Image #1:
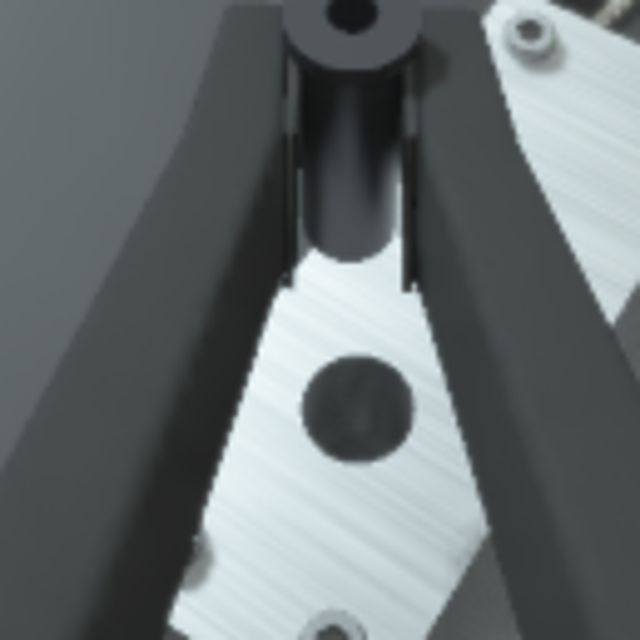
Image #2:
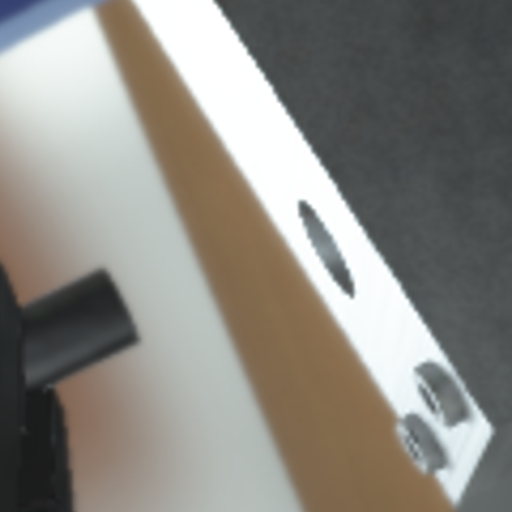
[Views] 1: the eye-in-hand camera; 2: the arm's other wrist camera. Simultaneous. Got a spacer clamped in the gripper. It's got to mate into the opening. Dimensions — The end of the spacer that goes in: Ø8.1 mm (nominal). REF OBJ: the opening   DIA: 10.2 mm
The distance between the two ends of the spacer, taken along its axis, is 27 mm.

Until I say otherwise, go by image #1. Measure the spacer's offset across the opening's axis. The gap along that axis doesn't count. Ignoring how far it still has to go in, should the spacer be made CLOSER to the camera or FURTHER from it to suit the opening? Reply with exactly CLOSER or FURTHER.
CLOSER
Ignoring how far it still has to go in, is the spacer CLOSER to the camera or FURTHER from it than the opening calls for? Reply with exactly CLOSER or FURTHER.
FURTHER
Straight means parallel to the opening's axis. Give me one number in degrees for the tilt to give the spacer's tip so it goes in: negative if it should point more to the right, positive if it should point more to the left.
-3°
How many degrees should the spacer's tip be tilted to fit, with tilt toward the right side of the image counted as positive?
3°
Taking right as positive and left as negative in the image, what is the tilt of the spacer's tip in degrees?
-3°
